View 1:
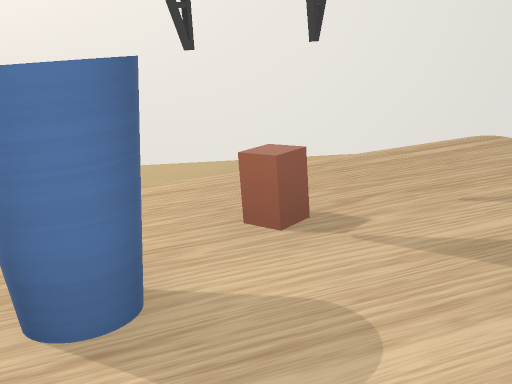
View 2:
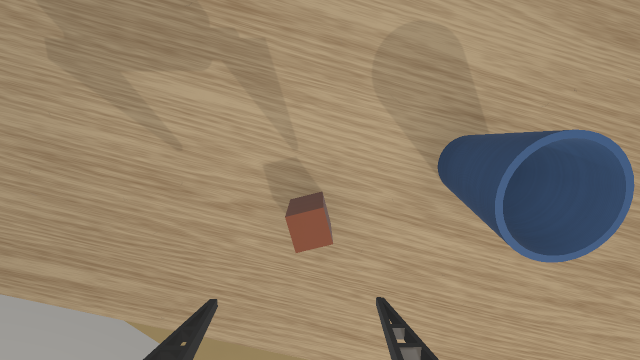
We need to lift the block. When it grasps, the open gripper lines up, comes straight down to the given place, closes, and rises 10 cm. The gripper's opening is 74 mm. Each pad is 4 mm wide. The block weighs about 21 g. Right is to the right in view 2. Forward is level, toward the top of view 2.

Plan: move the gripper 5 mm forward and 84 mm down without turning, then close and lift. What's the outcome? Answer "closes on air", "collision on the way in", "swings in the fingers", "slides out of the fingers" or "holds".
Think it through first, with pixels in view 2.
Open fingertips: (253, 225) and (355, 224)
Their height above the table: 6 mm
Way in: clear.
The fingers overlap it by 32 mm from their tips.
Width at the pads: 24 mm
Once gripped, the pads press on it head-on.
Weight: about 21 g
Center of mass: (310, 220), 11 mm horizontally from the middle of where it's gripped
The pads can hold that.
Answer: holds

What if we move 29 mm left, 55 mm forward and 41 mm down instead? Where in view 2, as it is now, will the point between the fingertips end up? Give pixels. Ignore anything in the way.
(248, 169)

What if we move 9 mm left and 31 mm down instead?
(284, 268)
